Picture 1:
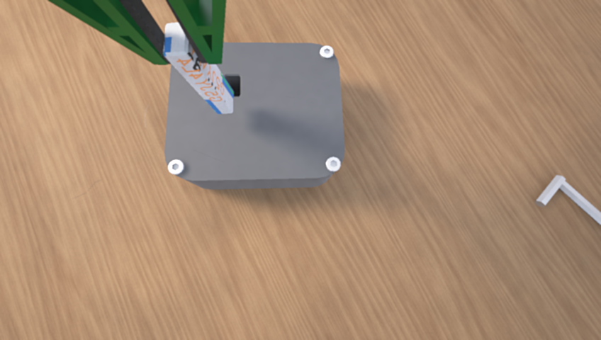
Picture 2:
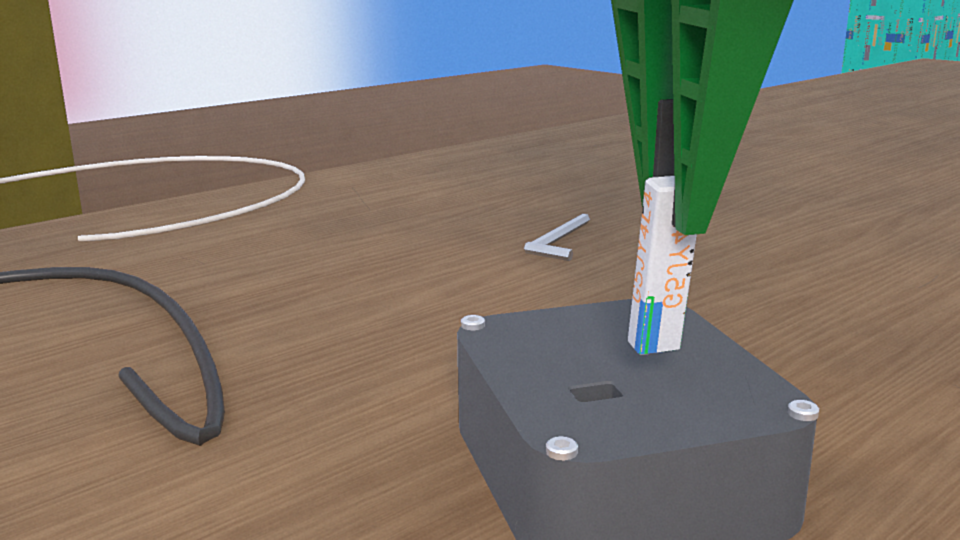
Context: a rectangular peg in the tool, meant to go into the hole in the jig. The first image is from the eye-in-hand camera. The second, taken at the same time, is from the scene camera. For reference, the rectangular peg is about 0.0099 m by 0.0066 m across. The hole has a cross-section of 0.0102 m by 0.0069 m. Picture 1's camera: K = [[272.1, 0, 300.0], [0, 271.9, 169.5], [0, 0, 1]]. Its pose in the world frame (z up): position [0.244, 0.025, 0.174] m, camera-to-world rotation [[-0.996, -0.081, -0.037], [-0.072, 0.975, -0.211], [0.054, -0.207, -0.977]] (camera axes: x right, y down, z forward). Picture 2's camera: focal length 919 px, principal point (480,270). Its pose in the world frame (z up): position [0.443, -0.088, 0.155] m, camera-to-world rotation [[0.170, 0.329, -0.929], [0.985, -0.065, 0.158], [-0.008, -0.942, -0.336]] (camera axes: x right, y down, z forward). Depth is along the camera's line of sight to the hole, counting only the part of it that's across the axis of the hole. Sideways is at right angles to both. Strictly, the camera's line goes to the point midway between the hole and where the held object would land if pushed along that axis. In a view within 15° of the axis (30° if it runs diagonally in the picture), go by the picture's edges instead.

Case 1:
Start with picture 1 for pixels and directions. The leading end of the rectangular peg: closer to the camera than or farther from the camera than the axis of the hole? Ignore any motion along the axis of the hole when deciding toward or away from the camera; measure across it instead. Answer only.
closer
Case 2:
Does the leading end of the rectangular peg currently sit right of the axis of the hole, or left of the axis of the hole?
left
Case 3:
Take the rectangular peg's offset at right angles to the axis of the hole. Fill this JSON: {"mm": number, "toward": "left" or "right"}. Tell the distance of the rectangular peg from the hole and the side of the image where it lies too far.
{"mm": 5, "toward": "left"}
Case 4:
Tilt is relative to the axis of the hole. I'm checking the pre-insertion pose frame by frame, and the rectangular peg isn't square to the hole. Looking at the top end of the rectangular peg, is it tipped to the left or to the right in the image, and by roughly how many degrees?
To the left, about 7°
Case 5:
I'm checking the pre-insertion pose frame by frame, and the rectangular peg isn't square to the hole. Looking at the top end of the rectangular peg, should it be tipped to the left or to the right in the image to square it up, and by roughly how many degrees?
To the right, about 7°
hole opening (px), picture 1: (232,85)
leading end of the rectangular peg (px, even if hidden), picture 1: (225,102)
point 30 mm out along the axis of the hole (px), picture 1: (214,38)
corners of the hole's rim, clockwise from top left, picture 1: (224,75), (240,75), (240,96), (224,96)
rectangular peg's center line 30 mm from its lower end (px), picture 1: (189,55)
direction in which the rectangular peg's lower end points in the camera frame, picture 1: [0.08, 0.21, 0.98]
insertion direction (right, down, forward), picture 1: [-0.05, 0.21, 0.98]
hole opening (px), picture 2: (596,391)
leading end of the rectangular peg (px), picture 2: (653,346)
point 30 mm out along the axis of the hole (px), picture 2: (601,258)
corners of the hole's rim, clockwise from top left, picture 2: (568,387), (612,381), (625,395), (580,401)
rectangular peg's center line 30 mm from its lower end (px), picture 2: (670,217)
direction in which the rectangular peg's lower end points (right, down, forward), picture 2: [-0.02, 0.89, 0.45]
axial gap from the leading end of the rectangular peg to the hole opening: 9 mm
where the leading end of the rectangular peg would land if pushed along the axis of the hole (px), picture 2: (651,385)
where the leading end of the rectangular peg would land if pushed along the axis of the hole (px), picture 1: (230,112)
